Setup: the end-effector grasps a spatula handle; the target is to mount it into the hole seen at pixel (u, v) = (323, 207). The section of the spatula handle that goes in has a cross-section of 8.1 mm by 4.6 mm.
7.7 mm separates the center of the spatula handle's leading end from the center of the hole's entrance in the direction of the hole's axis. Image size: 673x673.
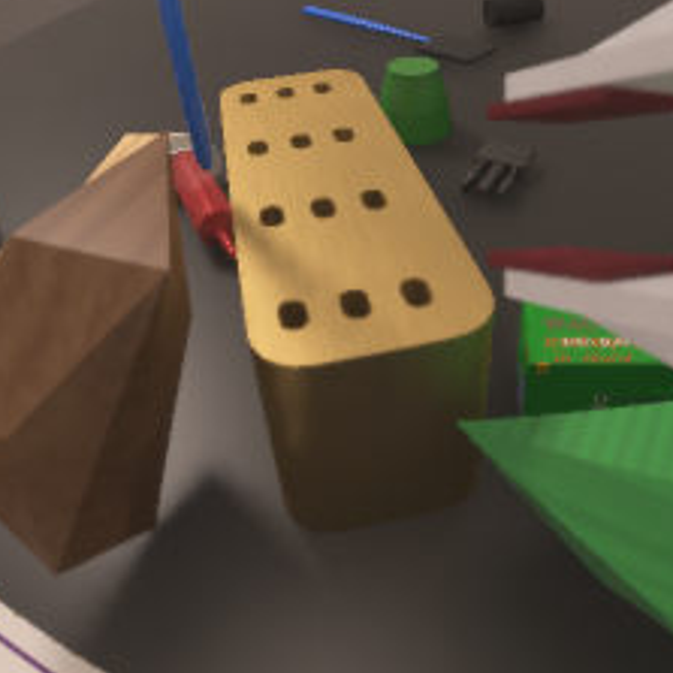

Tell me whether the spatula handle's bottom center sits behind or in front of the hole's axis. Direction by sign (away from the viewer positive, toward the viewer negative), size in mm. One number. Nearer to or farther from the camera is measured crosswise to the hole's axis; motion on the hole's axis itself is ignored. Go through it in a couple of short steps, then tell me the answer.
Bottom at (207, 166), hole at (323, 207)
Gap along the axis ≈ 7.7 mm
Pushed straight in, it lands at (212, 193)
Its miss has a component of 30.4 px away from the viewer
Scale that way ≈ 2.11 px/mm
Offset = 30.4 / 2.11 = 14.4 mm
So: 14.4
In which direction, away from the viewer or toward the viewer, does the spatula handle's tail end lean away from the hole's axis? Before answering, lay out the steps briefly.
Bottom at (207, 166)
30 mm back along its center line: (179, 50)
If it were straight, that would be at (187, 51)
The difference has a component of 3.3 px away from the viewer
At about 1.38 px/mm, that's 3.3 / 1.38 = 2.4 mm
Its tail end leans asin(2.4 / 30) = 5° that way, so its bottom points toward the viewer
So: Away
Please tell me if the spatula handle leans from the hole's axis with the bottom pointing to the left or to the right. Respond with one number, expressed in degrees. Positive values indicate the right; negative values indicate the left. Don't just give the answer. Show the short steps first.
Bottom at (207, 166)
30 mm back along its center line: (179, 50)
If it were straight, that would be at (187, 51)
The difference has a component of 8.5 px to the left
At about 4.29 px/mm, that's 8.5 / 4.29 = 2.0 mm
Its tail end leans asin(2.0 / 30) = 4° that way, so its bottom points to the right
So: 4
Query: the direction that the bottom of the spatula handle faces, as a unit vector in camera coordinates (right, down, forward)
[0.15, 0.90, 0.40]
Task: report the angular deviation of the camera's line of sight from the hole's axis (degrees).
58
